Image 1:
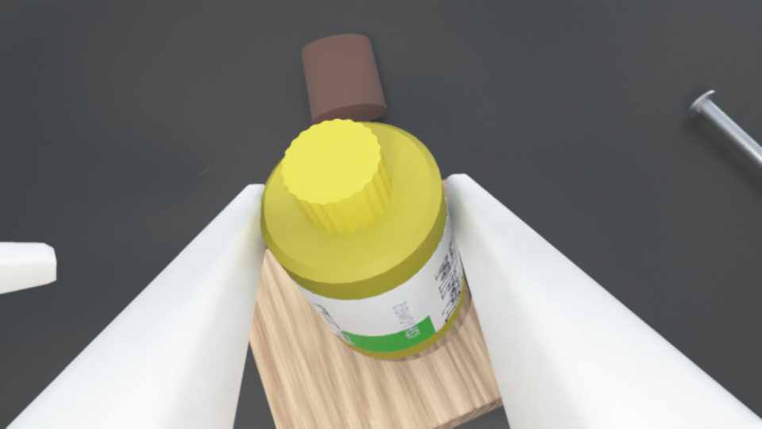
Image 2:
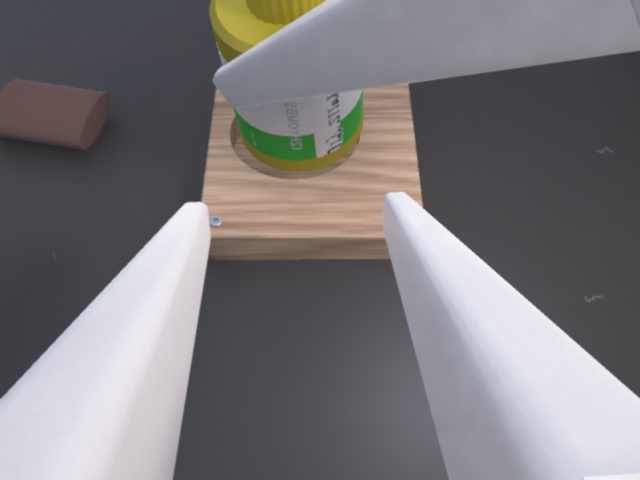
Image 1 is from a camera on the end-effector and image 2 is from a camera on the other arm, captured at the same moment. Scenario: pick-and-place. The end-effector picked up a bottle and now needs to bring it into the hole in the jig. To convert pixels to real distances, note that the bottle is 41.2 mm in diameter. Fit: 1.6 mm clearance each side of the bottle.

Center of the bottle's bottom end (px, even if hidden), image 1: (393, 291)
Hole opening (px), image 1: (396, 288)
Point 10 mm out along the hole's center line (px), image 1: (394, 273)
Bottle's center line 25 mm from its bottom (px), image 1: (374, 252)
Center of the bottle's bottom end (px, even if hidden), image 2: (301, 124)
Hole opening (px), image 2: (295, 130)
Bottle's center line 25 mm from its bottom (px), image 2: (294, 72)
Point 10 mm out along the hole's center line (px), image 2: (294, 108)
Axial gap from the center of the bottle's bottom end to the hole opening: 4.2 mm
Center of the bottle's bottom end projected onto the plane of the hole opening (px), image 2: (302, 133)
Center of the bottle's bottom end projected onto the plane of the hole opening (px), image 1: (394, 296)

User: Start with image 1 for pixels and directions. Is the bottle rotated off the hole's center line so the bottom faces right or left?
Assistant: Right

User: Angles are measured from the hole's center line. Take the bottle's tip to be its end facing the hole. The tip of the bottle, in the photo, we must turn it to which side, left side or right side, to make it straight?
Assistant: left

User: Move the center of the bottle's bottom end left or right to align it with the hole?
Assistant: Right

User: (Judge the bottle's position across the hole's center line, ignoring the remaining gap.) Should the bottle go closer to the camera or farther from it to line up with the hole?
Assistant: Farther

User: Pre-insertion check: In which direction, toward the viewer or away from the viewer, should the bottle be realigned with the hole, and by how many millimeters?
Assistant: Away from the viewer, 2.7 mm

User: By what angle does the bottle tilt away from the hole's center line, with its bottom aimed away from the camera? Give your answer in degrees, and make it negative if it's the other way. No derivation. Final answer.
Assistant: -1

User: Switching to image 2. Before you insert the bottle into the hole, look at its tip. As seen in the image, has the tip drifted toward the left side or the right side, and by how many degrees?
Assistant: The right side, 4 degrees

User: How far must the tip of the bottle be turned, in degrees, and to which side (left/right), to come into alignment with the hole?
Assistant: 4 degrees, left

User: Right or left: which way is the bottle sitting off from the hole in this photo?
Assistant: right

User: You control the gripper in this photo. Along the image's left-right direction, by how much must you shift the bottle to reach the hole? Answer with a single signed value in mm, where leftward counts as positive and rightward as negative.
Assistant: +2.3 mm
